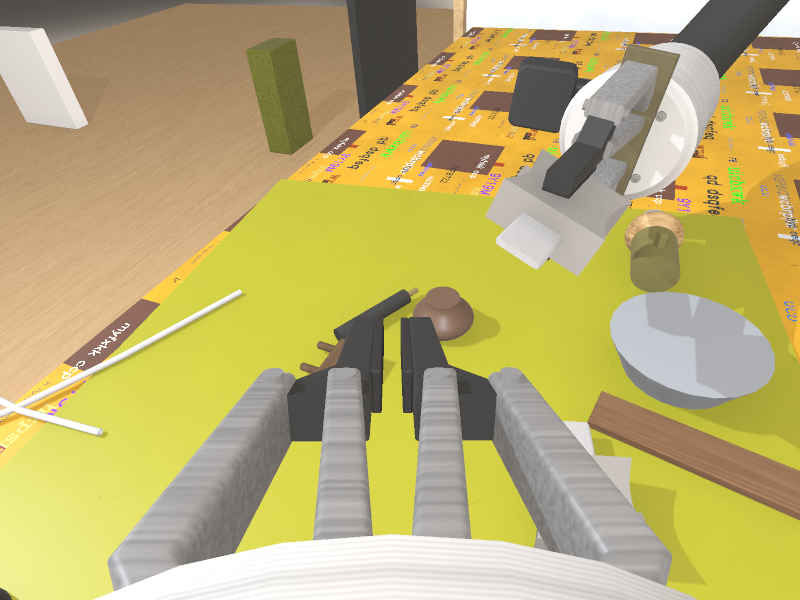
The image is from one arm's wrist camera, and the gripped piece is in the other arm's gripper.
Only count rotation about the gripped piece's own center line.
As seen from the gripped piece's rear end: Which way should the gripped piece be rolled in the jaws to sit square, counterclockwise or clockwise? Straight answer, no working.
Clockwise
